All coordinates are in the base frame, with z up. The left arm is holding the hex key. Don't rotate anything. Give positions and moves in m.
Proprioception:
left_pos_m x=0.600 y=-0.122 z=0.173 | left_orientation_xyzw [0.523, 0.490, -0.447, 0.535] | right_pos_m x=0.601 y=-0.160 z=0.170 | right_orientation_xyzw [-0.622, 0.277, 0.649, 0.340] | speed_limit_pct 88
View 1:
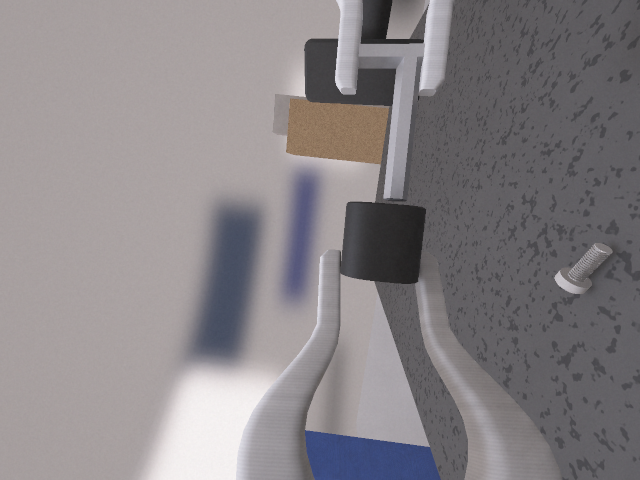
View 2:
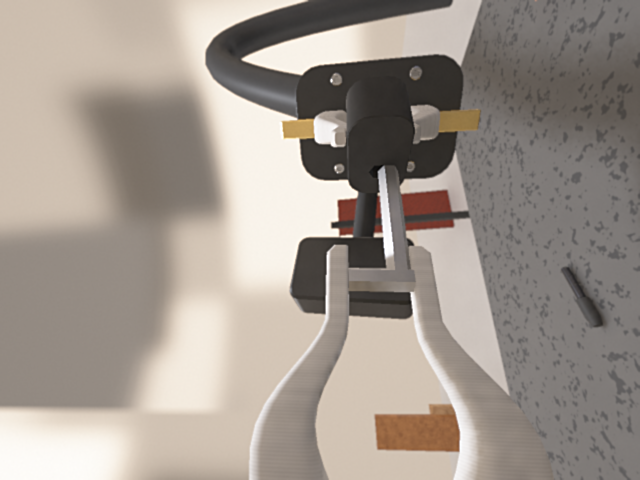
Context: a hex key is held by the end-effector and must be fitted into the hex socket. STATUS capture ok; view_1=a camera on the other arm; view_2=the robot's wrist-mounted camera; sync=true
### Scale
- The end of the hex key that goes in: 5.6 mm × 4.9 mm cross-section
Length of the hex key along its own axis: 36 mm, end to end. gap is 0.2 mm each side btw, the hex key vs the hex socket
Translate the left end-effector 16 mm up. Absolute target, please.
x=0.600 y=-0.122 z=0.189

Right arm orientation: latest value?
[-0.622, 0.277, 0.649, 0.340]
